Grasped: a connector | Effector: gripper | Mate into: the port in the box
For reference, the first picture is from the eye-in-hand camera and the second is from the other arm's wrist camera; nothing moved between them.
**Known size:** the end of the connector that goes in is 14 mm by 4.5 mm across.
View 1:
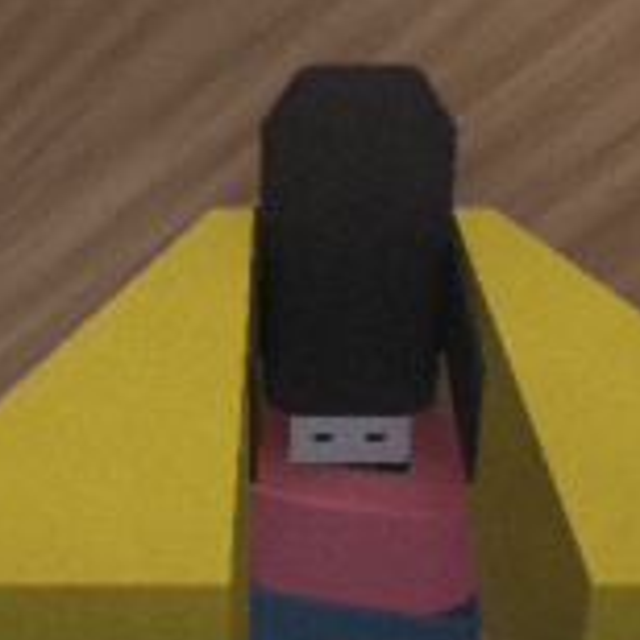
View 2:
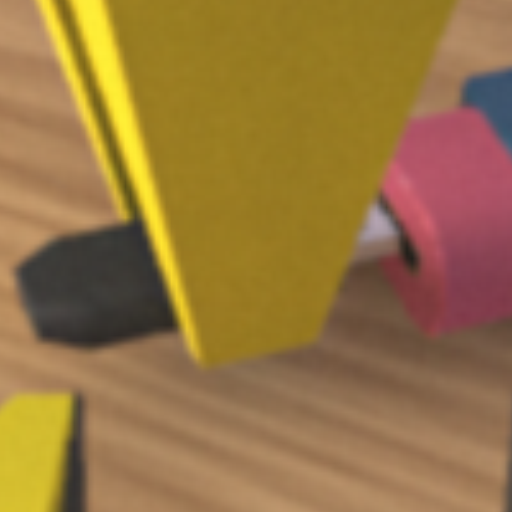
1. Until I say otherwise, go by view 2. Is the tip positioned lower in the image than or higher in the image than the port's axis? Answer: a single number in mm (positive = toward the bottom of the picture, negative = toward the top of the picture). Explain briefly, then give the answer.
Tip at [379, 221], port at [398, 233]
Gap along the axis ≈ 3.0 mm
Pushed straight in, it lands at [400, 217]
Its miss has a component of 16.0 px toward the top of the picture
Scale that way ≈ 7.21 px/mm
Offset = 16.0 / 7.21 = 2.2 mm
Final answer: -2.2
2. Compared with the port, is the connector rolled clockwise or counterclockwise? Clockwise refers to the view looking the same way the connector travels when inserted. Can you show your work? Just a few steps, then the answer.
Across its tip, its midline runs from [379, 207] to [380, 235]
Matched to the port, that would run from [381, 209] to [378, 233]
So it's rolled about 12° counterclockwise
Final answer: counterclockwise
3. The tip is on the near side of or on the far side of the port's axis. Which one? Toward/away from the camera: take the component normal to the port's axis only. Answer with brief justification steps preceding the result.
View 2: tip at [379, 221], port at [398, 233]
View 1: tip at [347, 451], port at [351, 452]
Let g be the gap along the axis, d the offset away from view 2's camera, and s the offset downward in view 2
s ≈ -2.2 mm
In view 2 it looks 2.0 mm out along the axis: 0.94 g + 0.33 d = 2.0
In view 1 it looks -0.5 mm across the axis (right is positive): 0.78 d - 0.63 s = -0.5
Solving: g = 3.0 mm, d = -2.4 mm
Final answer: near side
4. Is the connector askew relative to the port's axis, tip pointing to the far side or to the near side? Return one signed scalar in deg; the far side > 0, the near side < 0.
0
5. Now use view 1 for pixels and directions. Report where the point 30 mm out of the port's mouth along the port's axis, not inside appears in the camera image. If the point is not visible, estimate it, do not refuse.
[358, 250]
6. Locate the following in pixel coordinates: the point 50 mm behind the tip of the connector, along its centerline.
[360, 78]
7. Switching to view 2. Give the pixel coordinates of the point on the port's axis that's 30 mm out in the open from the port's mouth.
[193, 281]
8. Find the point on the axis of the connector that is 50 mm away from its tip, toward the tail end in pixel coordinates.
[27, 303]
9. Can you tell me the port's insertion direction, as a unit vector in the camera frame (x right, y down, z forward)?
[0.95, -0.23, 0.22]
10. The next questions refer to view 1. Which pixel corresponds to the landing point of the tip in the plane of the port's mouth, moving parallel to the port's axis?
[347, 470]
